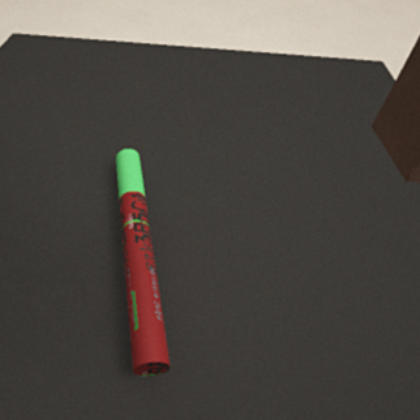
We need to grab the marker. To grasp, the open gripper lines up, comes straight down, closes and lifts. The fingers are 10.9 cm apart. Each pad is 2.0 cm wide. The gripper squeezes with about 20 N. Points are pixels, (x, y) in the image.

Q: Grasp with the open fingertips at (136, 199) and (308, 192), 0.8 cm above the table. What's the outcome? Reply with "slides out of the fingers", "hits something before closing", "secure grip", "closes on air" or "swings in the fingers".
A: hits something before closing
